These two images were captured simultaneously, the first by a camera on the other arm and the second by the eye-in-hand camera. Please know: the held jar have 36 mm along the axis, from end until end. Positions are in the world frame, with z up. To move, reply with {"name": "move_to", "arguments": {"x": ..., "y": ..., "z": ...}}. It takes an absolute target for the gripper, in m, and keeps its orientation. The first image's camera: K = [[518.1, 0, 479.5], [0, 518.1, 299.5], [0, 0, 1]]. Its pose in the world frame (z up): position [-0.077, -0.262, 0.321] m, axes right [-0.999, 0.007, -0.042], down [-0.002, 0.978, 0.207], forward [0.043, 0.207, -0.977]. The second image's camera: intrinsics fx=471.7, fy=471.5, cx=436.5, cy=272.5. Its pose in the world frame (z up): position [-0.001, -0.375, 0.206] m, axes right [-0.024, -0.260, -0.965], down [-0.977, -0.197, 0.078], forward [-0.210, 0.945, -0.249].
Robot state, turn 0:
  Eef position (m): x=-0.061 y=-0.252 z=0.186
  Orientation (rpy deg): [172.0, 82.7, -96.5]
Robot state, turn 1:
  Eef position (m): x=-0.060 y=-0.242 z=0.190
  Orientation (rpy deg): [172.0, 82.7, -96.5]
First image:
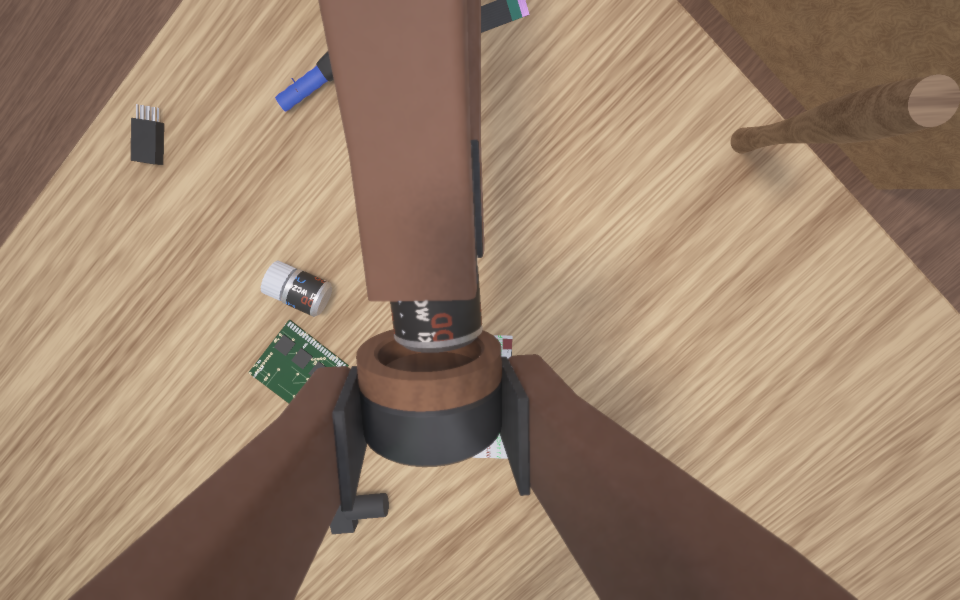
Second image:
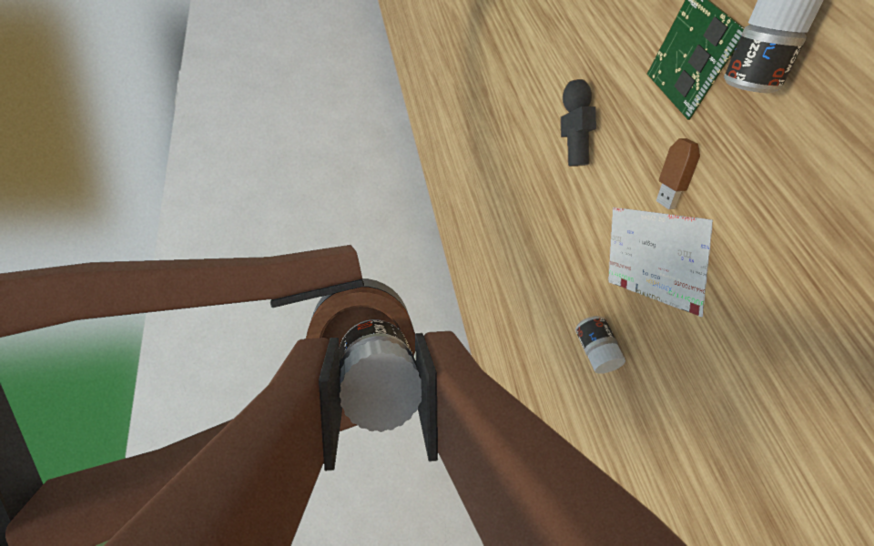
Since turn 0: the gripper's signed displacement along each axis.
x=0.001 y=0.010 z=0.004
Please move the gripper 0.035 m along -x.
{"name": "move_to", "arguments": {"x": -0.095, "y": -0.242, "z": 0.190}}
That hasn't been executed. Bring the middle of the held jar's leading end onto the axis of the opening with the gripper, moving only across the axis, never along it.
{"name": "move_to", "arguments": {"x": -0.058, "y": -0.242, "z": 0.194}}
